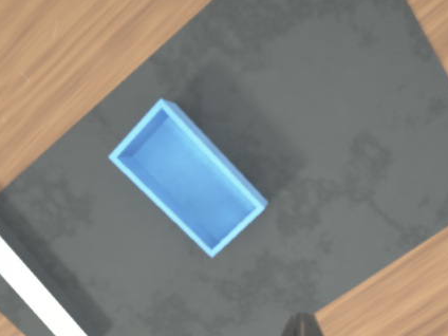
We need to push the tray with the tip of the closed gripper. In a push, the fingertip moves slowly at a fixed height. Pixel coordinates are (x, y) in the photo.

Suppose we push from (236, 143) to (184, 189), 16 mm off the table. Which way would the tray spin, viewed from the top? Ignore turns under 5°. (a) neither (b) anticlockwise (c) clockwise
a
